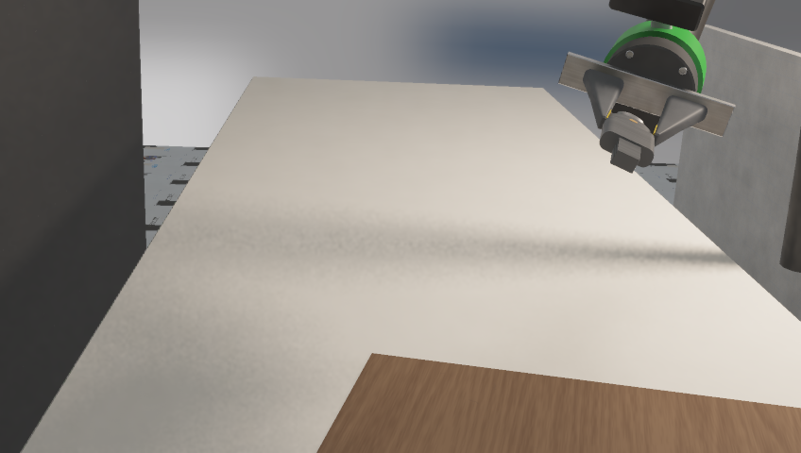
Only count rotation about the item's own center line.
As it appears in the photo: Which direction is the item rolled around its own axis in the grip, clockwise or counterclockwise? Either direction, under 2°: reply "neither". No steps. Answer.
Clockwise
